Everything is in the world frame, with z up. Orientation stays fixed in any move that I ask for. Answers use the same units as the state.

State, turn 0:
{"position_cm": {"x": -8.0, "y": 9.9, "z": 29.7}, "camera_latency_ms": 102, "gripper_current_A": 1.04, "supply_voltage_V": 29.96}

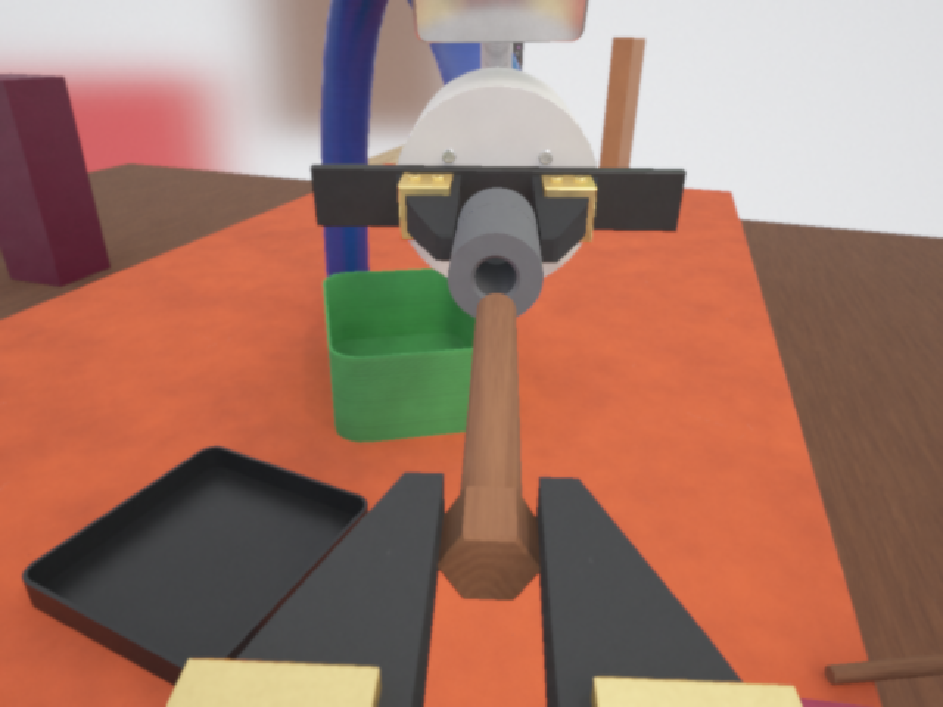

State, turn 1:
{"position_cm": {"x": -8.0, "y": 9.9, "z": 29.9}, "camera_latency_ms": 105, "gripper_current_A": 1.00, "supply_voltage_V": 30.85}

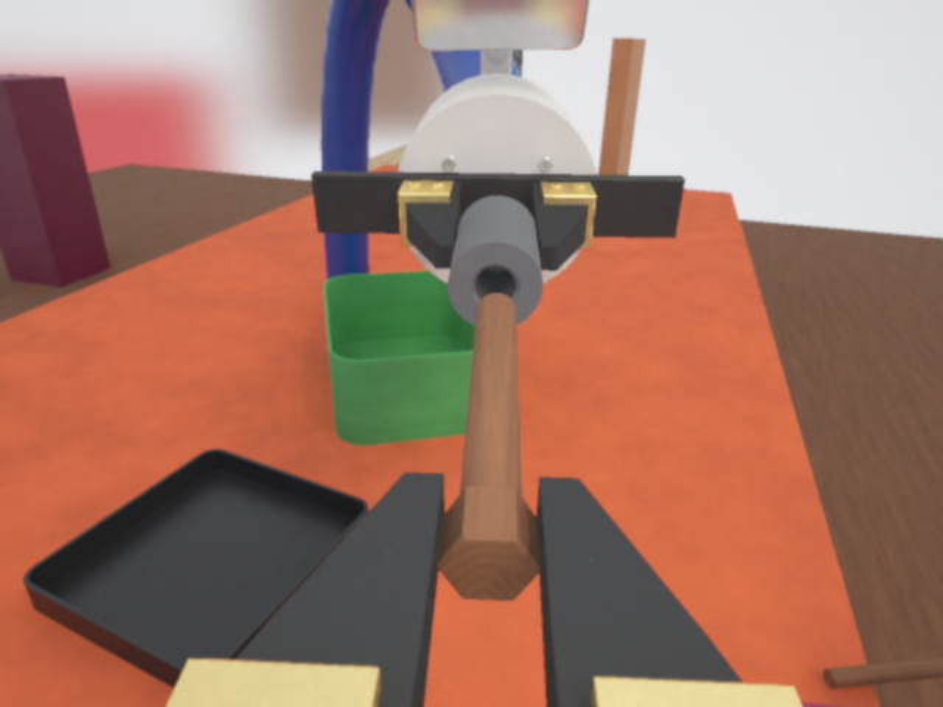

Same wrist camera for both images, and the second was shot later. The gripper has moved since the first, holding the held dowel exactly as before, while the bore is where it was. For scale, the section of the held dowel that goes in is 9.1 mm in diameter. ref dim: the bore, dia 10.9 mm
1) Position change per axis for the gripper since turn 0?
{"x": 0.0, "y": 0.0, "z": 0.2}
